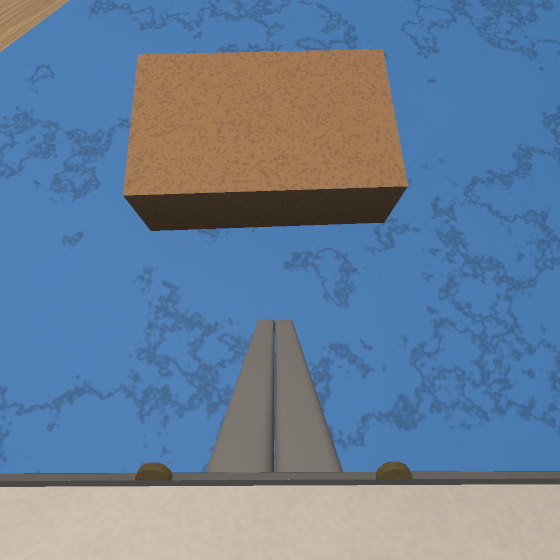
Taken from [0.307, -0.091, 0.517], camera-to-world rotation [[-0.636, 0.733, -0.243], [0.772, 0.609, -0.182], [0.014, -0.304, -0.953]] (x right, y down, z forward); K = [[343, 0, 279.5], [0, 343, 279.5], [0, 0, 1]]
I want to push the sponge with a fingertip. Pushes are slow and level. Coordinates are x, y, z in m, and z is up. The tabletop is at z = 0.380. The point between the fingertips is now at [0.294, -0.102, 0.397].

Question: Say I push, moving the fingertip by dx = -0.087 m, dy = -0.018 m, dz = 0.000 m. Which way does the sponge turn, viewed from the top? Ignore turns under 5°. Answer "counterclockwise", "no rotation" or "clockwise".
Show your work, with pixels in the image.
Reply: The push goes from [275, 337] to [374, 150].
In the image, it goes mostly up.
The center of mass is at [265, 141]. Projected to the push's height, it's at [265, 136].
The push's line passes right of the center of mass.
Pushing up, right of the center of mass, turns it counterclockwise.
Answer: counterclockwise

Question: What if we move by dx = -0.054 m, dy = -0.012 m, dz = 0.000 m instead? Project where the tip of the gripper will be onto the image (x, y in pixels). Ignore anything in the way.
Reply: [338, 211]
